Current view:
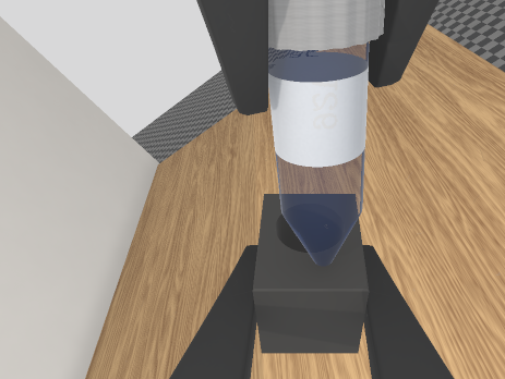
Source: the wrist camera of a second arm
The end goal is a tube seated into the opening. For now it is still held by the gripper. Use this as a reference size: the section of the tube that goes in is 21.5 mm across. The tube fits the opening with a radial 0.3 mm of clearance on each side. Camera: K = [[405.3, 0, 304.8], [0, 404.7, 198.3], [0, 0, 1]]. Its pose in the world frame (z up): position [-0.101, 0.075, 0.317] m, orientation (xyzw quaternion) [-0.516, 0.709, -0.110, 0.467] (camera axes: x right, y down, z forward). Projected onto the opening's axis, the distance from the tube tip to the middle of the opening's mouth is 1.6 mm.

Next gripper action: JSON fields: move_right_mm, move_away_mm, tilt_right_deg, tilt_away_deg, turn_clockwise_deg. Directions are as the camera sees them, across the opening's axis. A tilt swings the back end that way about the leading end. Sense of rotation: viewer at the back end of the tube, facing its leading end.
{"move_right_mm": -4.4, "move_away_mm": 14.9, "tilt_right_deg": 3, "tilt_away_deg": -7, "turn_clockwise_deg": 0}
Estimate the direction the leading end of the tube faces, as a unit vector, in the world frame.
[-0.08, 0.51, -0.86]
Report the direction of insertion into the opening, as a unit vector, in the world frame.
[0.05, 0.55, -0.84]
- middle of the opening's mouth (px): (309, 226)
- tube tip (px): (323, 259)
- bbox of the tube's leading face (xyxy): [314, 253, 332, 266]
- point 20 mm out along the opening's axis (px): (310, 178)
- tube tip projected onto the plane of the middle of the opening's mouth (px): (323, 263)
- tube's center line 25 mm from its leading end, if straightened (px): (326, 195)
